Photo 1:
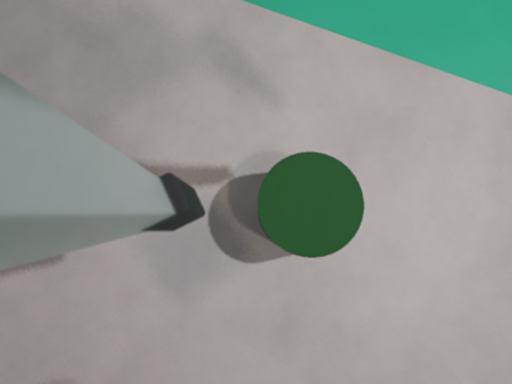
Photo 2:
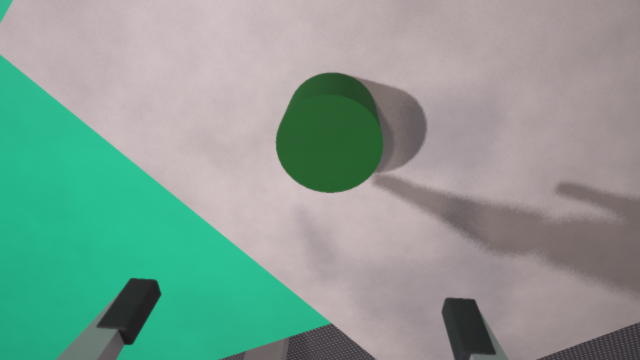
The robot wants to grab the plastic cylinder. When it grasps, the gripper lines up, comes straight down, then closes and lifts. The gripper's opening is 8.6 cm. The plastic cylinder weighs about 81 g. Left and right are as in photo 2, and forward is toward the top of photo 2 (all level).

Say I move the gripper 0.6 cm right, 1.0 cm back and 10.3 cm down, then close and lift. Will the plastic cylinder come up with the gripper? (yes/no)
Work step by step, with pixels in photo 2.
Open fingertips: (256, 163) and (407, 170)
Their height above the table: 2.2 cm
Way in: clear.
The fingers overlap it by 2.0 cm from their tips.
They only catch its edge, so the first finger pushes it aside.
Answer: no
